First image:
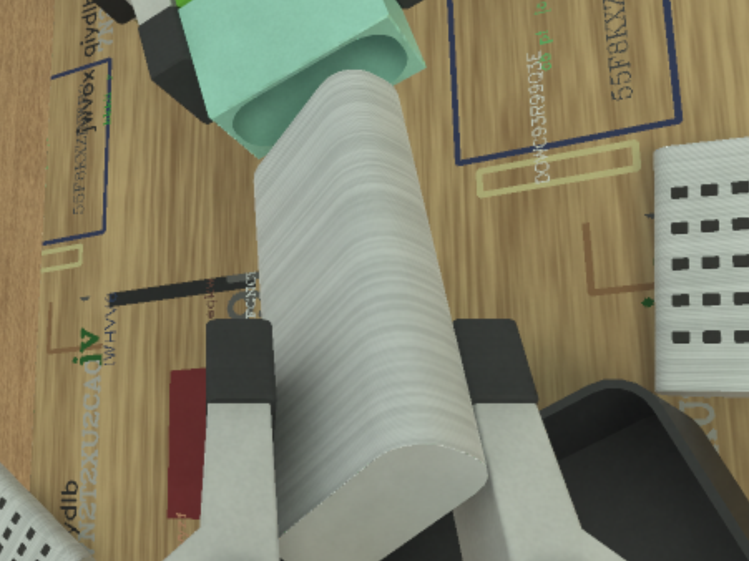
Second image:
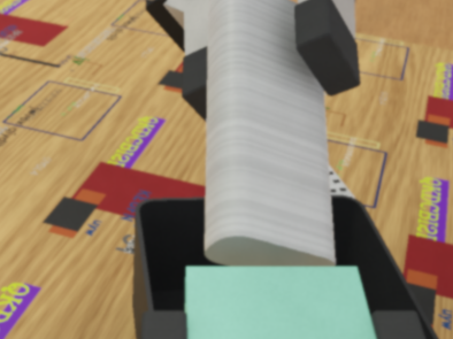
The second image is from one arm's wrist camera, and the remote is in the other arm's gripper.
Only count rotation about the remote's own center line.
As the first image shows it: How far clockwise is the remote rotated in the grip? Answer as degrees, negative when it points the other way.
29.4
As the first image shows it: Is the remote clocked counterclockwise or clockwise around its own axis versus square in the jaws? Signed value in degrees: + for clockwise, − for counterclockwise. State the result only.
29.4
